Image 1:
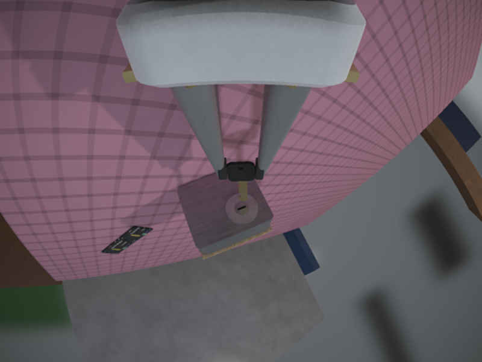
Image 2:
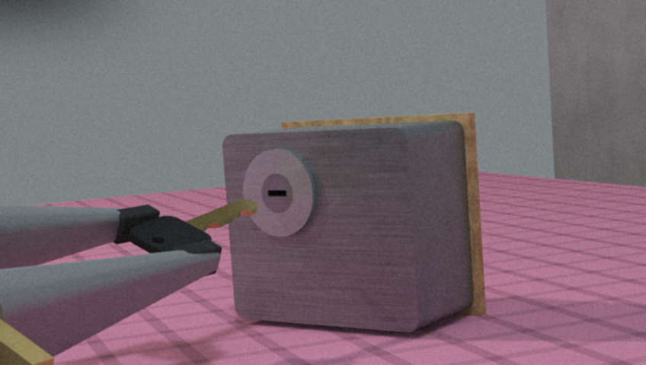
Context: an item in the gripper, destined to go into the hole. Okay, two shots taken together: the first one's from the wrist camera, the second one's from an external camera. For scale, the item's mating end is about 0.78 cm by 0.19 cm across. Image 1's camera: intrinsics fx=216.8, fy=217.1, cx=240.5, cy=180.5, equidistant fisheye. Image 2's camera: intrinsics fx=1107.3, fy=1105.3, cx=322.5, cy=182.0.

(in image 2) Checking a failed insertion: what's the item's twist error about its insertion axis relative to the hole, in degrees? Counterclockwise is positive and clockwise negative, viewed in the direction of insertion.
-24°
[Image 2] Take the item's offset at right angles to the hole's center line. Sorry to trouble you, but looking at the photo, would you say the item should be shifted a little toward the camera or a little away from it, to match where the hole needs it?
toward
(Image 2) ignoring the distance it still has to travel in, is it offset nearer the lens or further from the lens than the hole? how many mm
further from the lens, 3 mm
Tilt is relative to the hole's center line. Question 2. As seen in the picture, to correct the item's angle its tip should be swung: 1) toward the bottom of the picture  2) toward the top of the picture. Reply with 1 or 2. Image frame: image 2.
1
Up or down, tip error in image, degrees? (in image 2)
Up 8°
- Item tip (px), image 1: (243, 200)
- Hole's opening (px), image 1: (241, 207)
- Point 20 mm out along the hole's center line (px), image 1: (241, 199)
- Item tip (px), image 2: (254, 203)
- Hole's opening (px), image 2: (277, 193)
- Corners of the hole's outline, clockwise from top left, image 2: (267, 190), (286, 190), (286, 196), (268, 196)
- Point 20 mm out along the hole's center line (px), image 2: (240, 200)
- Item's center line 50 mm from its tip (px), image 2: (153, 245)
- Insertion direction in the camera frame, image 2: [0.58, -0.11, 0.81]
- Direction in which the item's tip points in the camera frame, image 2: [0.56, -0.24, 0.79]
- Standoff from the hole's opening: 9 mm
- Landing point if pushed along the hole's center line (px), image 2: (271, 200)
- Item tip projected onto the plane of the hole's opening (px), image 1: (243, 204)
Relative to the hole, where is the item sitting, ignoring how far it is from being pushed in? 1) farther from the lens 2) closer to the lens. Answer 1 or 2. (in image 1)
1
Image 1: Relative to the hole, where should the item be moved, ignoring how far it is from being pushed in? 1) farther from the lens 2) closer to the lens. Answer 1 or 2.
2
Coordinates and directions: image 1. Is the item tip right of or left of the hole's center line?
Right
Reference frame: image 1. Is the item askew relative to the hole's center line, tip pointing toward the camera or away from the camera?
Toward
